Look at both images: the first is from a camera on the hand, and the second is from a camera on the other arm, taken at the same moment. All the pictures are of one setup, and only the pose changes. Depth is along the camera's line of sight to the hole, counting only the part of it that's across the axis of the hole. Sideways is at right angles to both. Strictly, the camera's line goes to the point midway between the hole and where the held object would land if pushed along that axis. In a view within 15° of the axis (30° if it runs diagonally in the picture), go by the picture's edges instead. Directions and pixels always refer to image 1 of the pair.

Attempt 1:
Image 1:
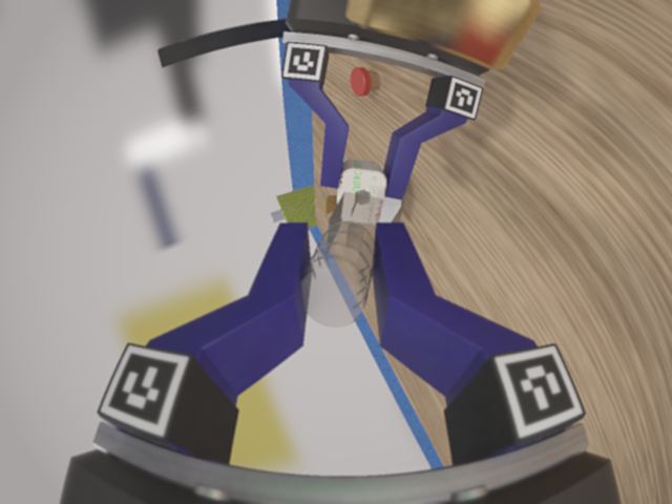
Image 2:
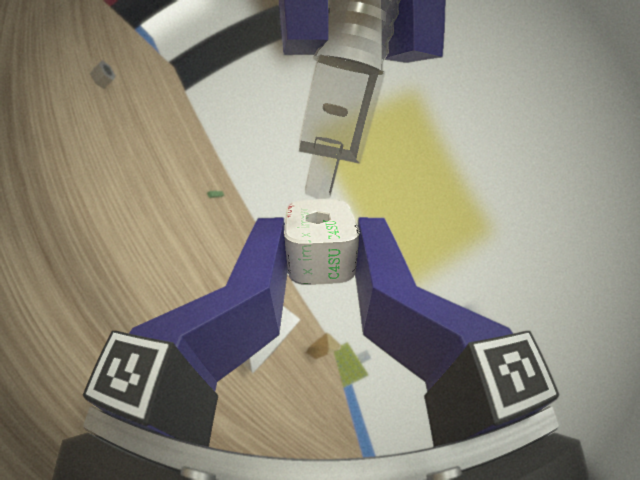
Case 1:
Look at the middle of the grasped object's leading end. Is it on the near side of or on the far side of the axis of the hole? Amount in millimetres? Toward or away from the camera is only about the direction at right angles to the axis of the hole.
3.0 mm to the near side

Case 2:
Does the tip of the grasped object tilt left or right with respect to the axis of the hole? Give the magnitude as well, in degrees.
11.9° right

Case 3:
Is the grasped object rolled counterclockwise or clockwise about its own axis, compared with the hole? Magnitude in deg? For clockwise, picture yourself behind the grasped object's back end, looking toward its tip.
0.5° clockwise

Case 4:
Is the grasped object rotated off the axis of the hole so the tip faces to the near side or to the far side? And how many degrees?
4.1° to the far side
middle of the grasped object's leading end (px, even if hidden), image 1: (365,200)
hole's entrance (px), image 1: (362,197)
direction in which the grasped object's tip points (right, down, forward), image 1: [0.23, -0.57, 0.79]

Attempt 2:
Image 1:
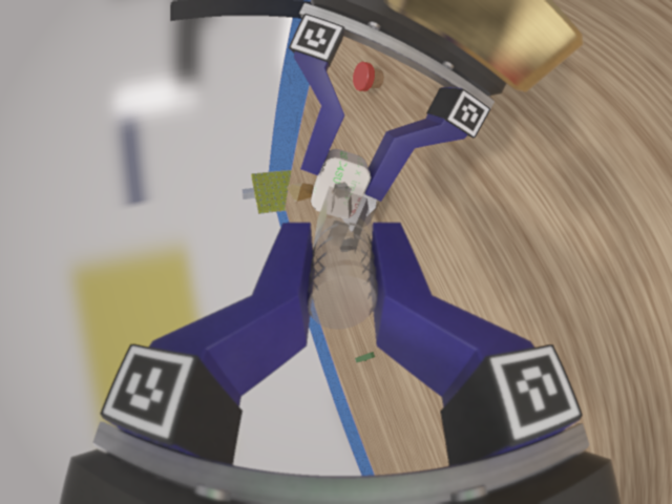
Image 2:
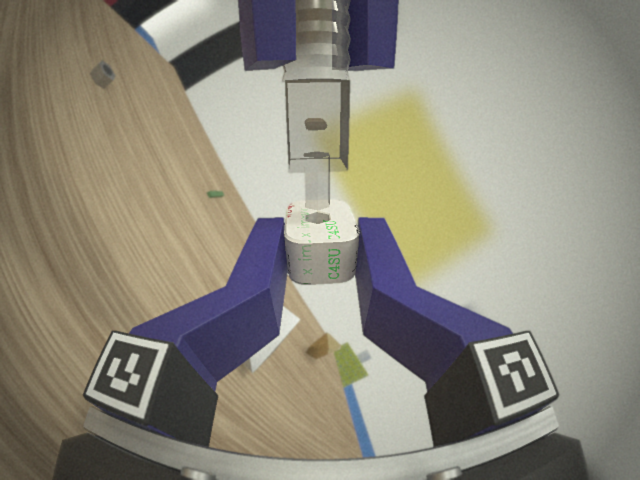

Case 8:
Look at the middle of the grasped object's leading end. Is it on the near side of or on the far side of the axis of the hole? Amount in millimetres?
0.0 mm

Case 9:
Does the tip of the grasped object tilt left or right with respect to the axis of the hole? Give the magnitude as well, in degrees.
0.0°

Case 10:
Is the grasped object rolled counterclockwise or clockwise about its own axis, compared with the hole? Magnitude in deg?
0.0°

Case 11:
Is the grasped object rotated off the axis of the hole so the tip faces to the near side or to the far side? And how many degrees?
0.0°
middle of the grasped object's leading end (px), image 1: (341,194)
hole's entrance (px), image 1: (341,190)
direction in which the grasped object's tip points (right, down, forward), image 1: [0.01, -0.62, 0.78]

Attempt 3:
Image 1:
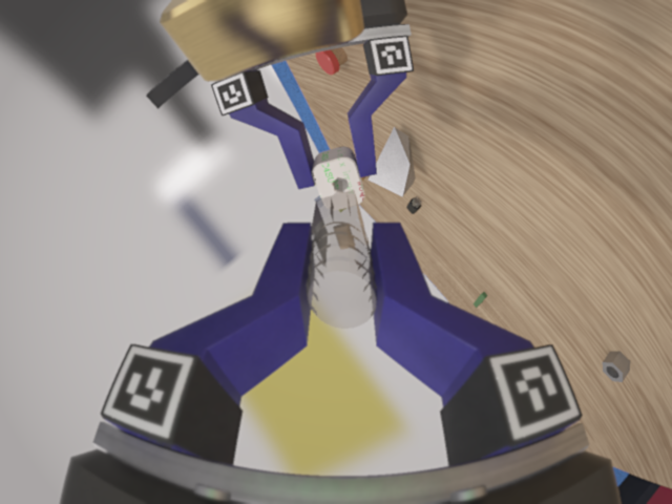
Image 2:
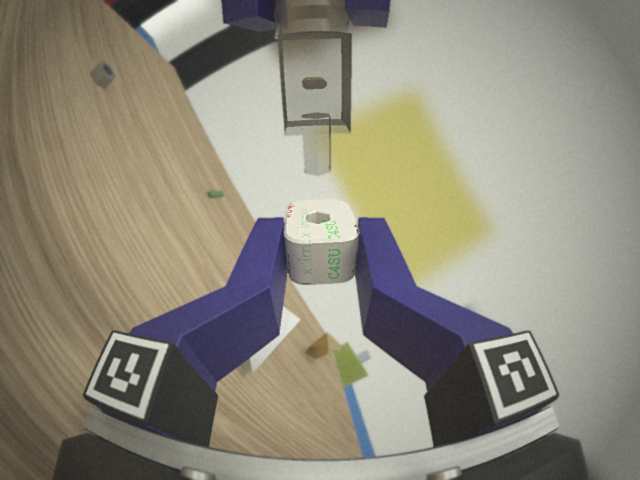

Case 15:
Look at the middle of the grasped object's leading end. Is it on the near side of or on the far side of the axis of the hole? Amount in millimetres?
1.7 mm to the near side

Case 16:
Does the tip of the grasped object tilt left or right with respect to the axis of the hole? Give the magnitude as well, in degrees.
0.3° right

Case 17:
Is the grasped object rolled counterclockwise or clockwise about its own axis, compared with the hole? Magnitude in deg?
0.4° clockwise

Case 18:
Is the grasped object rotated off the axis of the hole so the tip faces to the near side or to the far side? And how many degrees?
7.6° to the far side
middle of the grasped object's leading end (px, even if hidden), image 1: (340,198)
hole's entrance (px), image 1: (340,185)
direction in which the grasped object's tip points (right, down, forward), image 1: [0.00, -0.58, 0.81]

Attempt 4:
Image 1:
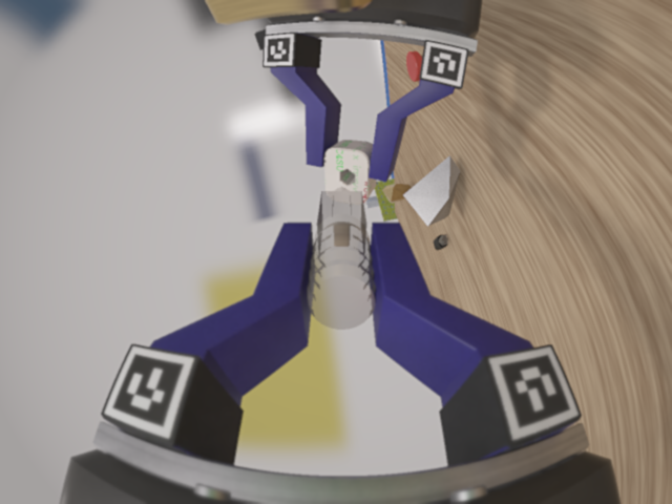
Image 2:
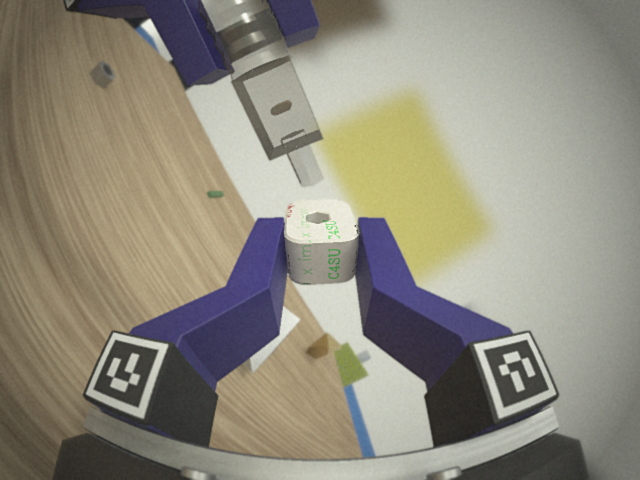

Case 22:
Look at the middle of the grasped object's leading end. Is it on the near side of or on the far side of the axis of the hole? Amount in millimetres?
2.3 mm to the far side

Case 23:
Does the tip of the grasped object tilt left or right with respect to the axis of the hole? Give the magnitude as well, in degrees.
15.4° left

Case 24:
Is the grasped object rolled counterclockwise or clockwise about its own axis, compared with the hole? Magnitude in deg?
0.0°

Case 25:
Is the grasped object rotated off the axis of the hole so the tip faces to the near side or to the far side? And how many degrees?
13.9° to the far side
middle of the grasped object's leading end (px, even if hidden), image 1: (341,194)
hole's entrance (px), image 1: (347,177)
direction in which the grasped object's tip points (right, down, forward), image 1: [0.01, -0.62, 0.78]

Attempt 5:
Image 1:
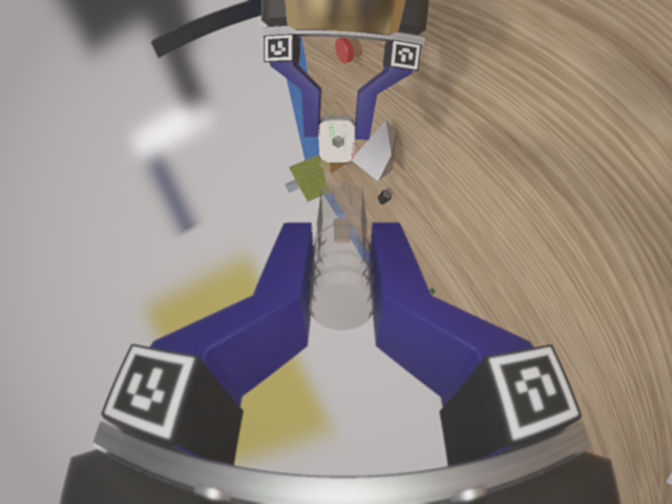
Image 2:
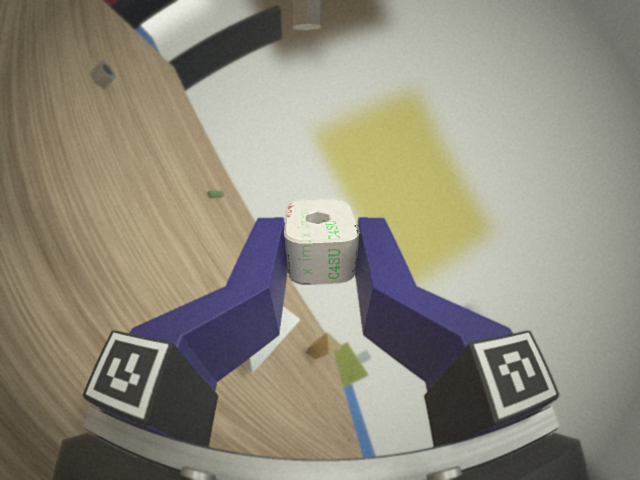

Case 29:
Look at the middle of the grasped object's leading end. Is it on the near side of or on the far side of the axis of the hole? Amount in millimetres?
0.6 mm to the far side

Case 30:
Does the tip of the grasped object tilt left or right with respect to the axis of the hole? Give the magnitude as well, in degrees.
0.0°

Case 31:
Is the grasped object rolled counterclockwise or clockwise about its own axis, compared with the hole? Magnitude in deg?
0.8° clockwise

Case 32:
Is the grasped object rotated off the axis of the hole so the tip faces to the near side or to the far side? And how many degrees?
1.3° to the far side
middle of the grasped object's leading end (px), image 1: (341,188)
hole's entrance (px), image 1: (338,141)
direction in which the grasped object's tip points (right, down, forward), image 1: [0.01, -0.68, 0.73]
